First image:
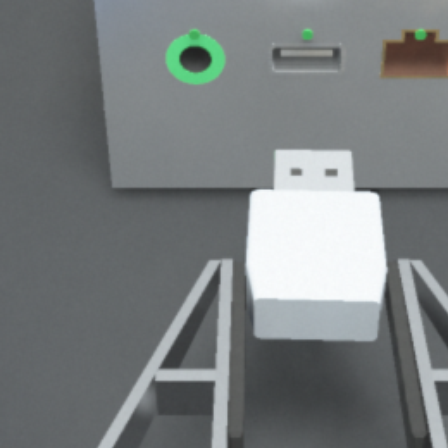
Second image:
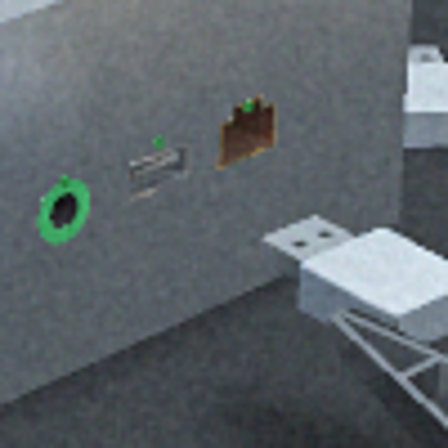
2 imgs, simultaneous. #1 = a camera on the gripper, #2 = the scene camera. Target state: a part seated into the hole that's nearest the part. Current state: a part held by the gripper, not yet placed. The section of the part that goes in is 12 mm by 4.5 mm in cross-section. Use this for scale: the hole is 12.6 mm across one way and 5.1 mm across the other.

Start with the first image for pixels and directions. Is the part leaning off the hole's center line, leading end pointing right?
yes
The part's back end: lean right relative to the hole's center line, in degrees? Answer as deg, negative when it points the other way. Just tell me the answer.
-2
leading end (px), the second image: (287, 238)
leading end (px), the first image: (312, 160)
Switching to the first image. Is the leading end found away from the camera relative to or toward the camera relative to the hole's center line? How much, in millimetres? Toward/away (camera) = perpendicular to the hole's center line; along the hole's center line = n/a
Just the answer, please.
0.0 mm
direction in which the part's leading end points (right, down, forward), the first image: [0.04, -0.52, 0.85]
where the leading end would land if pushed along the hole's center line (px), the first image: (305, 59)
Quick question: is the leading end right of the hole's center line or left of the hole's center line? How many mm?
left, 0.3 mm
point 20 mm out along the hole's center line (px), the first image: (311, 122)
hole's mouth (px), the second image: (158, 172)
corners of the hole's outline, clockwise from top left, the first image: (272, 47), (341, 47), (340, 71), (272, 71)
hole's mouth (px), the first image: (306, 59)
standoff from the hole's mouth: 30.2 mm
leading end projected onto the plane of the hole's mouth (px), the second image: (156, 173)
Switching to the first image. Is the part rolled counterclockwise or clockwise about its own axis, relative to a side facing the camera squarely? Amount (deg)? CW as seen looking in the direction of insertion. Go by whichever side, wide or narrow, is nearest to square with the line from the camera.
clockwise, 3 degrees
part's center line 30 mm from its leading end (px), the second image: (422, 312)
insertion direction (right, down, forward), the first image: [0.00, -0.51, 0.86]
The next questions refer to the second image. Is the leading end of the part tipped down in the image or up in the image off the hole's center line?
up
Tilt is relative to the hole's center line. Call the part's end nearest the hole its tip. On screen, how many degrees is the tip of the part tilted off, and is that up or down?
2°, up
